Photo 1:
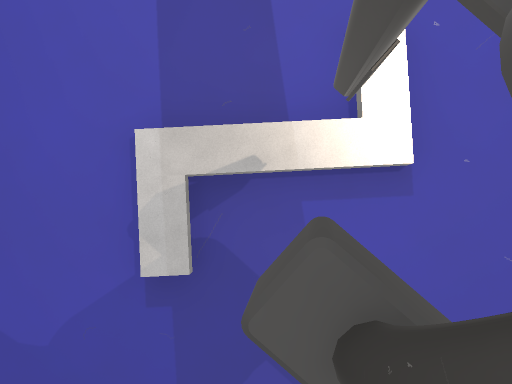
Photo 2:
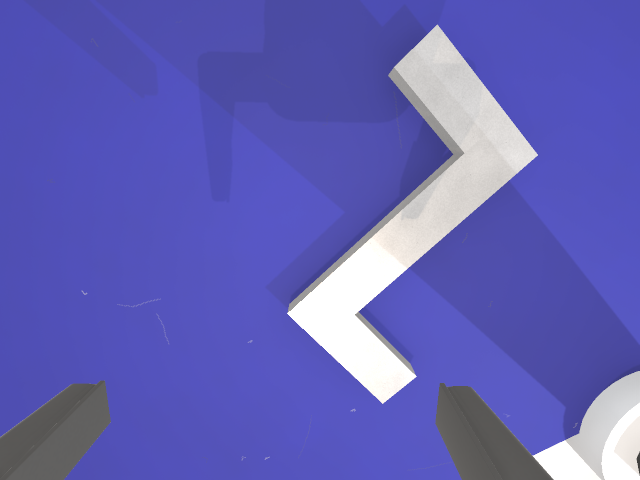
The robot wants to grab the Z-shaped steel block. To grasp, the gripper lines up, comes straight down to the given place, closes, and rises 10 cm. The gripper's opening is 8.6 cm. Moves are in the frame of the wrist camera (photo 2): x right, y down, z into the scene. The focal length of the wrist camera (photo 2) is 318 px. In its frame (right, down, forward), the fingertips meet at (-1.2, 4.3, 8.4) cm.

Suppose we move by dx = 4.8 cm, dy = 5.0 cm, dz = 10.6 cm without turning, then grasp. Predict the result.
It slips out as the fingers close.

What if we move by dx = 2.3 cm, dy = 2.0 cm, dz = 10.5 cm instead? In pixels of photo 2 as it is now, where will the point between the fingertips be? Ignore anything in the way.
(338, 344)

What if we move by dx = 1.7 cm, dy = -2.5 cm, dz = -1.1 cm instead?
(340, 317)

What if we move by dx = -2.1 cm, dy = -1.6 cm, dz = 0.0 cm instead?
(195, 342)

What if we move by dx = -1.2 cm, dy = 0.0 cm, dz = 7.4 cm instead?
(271, 325)
